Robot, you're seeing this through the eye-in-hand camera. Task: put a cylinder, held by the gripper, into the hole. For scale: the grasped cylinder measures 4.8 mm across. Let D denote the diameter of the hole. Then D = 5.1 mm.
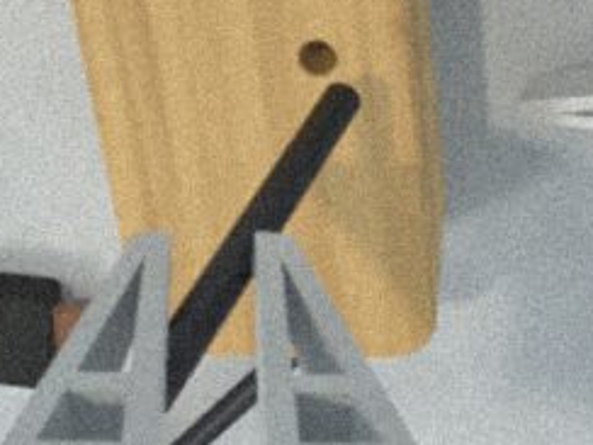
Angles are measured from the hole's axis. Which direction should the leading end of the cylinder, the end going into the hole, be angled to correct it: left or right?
left
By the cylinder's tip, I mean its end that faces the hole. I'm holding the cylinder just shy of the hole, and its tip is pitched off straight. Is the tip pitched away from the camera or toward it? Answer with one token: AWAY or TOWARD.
TOWARD
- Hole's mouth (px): (317, 58)
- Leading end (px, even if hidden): (344, 96)
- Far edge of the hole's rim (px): (313, 75)
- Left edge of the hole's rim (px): (298, 54)
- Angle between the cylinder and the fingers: 28.7°
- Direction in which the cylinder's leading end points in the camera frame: [0.42, -0.51, 0.75]
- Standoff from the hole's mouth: 8.0 mm
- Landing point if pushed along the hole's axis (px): (351, 65)
